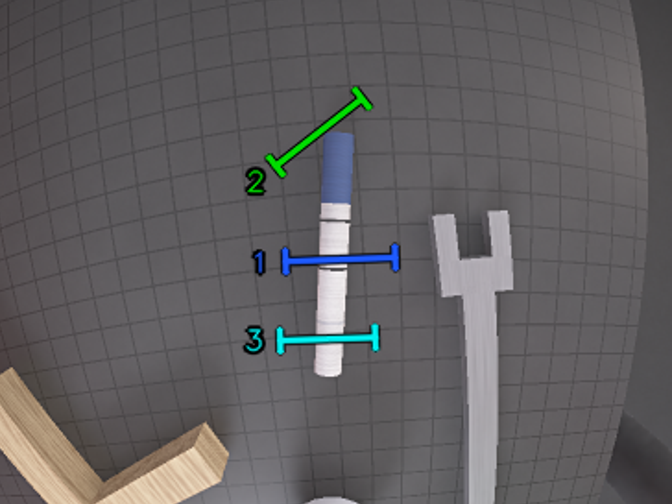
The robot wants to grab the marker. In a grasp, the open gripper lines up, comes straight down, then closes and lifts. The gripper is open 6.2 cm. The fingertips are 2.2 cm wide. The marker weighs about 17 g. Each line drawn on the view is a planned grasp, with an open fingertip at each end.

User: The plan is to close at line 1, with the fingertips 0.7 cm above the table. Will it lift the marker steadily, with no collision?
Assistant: Yes
